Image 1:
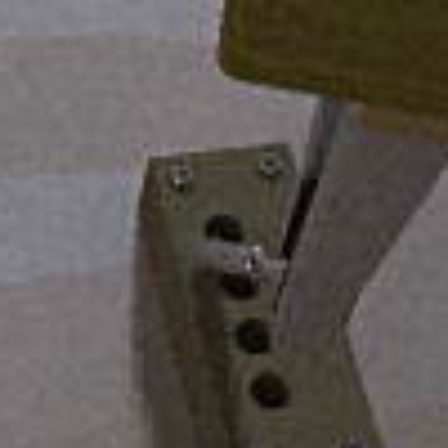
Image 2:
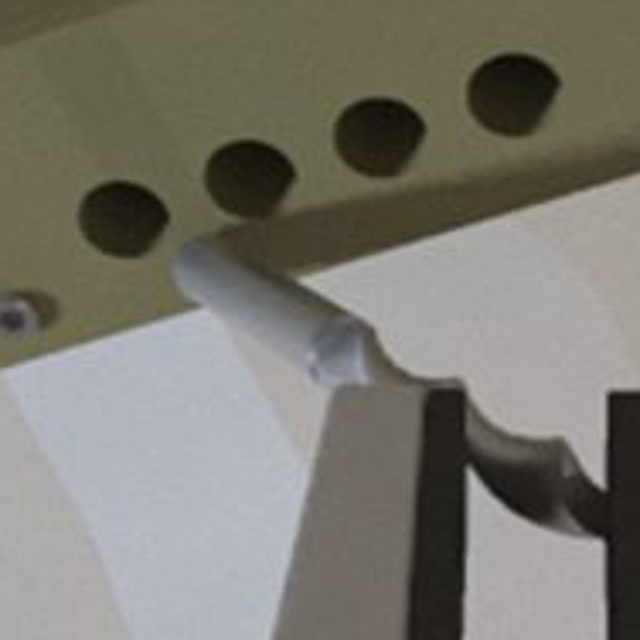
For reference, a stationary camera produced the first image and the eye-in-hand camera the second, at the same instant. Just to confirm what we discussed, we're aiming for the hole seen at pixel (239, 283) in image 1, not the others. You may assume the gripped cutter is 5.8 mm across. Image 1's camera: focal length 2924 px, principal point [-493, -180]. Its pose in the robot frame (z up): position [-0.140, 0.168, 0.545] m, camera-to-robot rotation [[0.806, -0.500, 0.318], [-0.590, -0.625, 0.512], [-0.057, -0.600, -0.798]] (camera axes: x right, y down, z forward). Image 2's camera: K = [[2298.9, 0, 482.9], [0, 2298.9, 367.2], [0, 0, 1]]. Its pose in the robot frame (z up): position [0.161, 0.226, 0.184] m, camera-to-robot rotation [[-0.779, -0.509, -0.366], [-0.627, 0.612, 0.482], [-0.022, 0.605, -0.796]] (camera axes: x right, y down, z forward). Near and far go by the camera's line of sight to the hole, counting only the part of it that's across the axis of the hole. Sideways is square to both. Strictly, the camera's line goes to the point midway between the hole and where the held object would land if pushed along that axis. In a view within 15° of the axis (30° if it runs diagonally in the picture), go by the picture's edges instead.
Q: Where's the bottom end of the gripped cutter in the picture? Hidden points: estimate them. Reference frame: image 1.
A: [203, 252]
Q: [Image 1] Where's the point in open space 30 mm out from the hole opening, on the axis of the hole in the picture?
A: [262, 207]
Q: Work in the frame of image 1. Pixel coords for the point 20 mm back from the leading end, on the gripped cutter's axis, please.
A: [242, 260]
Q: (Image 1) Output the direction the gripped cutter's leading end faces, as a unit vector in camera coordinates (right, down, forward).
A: [-0.13, 0.07, 0.99]
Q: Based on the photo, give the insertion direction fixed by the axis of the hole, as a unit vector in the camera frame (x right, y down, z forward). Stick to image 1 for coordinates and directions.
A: [0.06, 0.60, 0.80]
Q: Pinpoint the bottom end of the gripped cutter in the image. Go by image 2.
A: [203, 265]
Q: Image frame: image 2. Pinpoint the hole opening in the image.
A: [250, 180]
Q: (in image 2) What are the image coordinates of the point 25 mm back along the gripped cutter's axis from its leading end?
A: [320, 338]
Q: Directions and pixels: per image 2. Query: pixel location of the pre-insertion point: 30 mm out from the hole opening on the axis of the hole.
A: [208, 403]
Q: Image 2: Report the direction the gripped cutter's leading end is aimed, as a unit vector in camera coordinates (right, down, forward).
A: [-0.45, -0.26, 0.85]
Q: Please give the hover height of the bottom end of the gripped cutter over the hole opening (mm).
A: 1.5
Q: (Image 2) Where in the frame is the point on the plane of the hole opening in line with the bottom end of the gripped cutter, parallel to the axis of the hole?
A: [205, 256]
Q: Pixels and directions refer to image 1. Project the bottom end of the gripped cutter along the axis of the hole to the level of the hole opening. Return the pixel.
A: [202, 256]
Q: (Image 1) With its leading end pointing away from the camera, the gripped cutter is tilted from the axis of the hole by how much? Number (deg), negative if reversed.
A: 28
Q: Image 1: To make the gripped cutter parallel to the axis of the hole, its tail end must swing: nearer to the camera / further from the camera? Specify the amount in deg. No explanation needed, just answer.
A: 28° further
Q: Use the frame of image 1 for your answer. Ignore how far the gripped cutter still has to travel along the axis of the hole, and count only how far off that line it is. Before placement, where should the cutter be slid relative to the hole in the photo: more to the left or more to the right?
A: It should be slid more to the right.
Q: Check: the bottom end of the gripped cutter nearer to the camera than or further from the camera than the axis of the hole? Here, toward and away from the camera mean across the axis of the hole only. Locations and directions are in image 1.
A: further
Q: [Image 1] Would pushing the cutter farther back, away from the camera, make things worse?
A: Yes
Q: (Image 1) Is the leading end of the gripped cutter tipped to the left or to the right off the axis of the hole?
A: left
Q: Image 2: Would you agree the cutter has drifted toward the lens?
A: No
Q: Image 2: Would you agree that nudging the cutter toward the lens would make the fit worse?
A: No
